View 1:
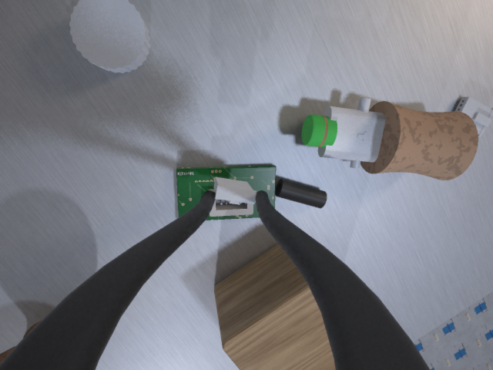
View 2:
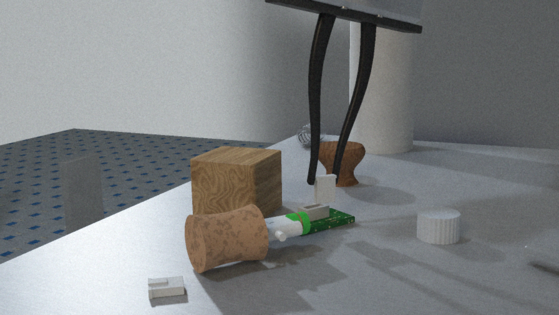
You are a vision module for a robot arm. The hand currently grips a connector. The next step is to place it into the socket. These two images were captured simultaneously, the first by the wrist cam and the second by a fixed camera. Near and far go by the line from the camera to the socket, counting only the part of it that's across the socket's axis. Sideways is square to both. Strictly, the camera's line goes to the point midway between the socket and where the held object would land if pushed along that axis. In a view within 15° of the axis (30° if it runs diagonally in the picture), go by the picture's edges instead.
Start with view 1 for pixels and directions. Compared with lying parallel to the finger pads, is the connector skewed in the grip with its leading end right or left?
Left
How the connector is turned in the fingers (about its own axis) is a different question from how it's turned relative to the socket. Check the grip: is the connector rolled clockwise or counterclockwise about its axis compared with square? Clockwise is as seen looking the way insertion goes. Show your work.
Across its leading end, its midline runs from [214, 181] to [246, 186]
Square in the fingers, that would run from [214, 184] to [246, 183]
So it's rolled about 11° clockwise
Answer: Clockwise
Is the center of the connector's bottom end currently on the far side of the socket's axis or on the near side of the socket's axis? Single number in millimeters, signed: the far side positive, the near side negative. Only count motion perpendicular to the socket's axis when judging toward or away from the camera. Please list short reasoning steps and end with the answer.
View 1: leading end at [230, 184], socket at [231, 204]
View 2: leading end at [324, 202], socket at [313, 206]
Let g be the gap along the axis, d the offset away from view 1's camera, and s the offset to the right in view 1
s ≈ 3.9 mm
In view 1 it looks -9.0 mm out along the axis: 0.32 g + 0.95 d - 0.04 s = -9.0
In view 2 it looks 2.9 mm out along the axis: 0.96 g + 0.13 d - 0.26 s = 2.9
Solving: g = 5.6 mm, d = -11.2 mm
Answer: -11.2
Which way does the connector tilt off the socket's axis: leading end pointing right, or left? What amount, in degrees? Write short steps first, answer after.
Leading end at [230, 184]
20 mm back along its center line: [236, 195]
If it were straight, that would be at [236, 195]
The difference has a component of 0.4 px left
At about 2.37 px/mm, that's 0.4 / 2.37 = 0.2 mm
Its back end leans asin(0.2 / 20) = 1° that way, so its leading end points right
Answer: Right, 1°
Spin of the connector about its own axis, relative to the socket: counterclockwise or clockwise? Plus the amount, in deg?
Clockwise, 11°
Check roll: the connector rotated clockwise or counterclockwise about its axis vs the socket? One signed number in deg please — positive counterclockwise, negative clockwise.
-11
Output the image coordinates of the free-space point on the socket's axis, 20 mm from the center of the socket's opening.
[237, 217]
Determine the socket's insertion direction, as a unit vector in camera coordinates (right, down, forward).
[-0.17, -0.23, 0.96]
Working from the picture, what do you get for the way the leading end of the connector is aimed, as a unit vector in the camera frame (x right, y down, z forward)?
[-0.16, -0.23, 0.96]
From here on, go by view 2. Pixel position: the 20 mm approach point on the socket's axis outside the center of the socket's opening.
[313, 180]
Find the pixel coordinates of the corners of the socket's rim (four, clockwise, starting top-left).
[302, 207], [319, 203], [323, 205], [307, 208]
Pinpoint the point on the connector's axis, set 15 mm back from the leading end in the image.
[324, 182]
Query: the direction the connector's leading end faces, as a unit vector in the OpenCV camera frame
[0.01, 0.98, 0.22]
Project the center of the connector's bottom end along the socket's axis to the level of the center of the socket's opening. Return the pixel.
[324, 209]
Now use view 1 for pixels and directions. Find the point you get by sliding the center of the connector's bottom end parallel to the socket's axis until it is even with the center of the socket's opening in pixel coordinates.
[229, 181]
